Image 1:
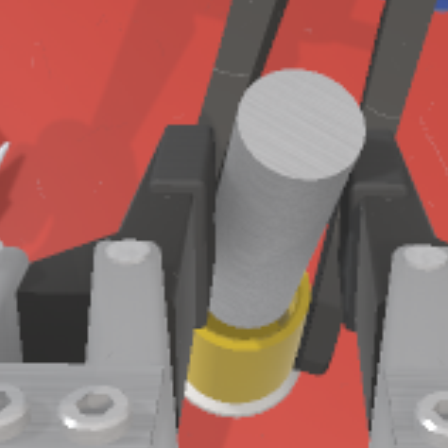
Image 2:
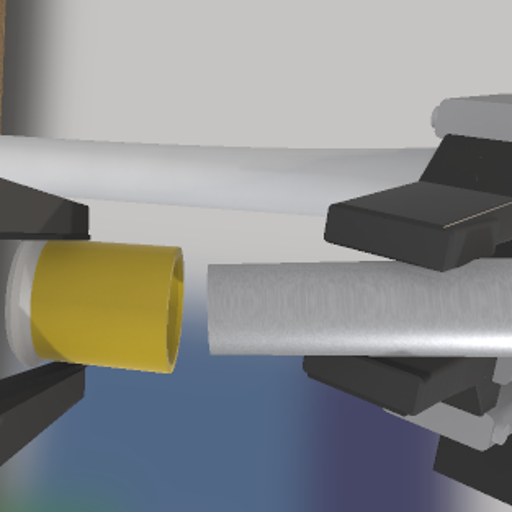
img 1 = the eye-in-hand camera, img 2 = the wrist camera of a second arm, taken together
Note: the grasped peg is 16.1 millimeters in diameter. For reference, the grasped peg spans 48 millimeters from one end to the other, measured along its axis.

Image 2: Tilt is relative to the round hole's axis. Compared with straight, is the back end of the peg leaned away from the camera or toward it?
Away from the camera

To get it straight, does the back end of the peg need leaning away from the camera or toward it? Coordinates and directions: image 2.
Toward the camera

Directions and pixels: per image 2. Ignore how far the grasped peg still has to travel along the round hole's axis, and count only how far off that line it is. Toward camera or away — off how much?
1.7 mm away from the camera.

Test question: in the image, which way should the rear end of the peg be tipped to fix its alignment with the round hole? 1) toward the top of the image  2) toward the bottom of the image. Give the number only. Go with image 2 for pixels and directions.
2

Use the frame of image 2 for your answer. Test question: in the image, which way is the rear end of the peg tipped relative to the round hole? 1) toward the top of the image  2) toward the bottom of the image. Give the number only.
1

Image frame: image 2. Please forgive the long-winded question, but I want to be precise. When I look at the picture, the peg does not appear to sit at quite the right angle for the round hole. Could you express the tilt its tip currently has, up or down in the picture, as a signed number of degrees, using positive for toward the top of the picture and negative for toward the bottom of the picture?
-5°

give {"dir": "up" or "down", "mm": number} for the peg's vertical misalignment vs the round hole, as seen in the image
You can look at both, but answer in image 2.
{"dir": "up", "mm": 0.6}

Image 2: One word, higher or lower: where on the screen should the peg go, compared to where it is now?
lower
